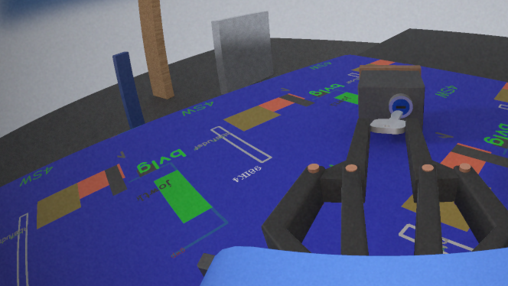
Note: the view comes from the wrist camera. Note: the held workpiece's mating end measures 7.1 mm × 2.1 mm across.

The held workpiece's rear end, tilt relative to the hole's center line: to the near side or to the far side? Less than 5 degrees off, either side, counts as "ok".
Near side
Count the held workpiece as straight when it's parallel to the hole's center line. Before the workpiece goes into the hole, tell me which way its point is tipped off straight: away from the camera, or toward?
Away
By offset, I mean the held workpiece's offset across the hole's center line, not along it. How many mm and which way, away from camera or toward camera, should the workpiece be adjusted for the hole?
3.3 mm away from the camera.
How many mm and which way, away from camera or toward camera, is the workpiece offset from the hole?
3.3 mm toward the camera.
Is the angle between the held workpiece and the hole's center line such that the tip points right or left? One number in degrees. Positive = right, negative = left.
+9
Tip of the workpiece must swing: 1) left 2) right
1
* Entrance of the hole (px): (400, 107)
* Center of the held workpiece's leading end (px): (398, 112)
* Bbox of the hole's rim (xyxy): [395, 105, 405, 108]
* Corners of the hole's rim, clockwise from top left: (395, 105), (405, 105), (405, 108), (395, 108)
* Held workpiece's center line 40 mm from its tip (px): (387, 127)
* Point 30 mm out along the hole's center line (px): (403, 125)
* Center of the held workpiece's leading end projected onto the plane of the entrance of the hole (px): (397, 103)
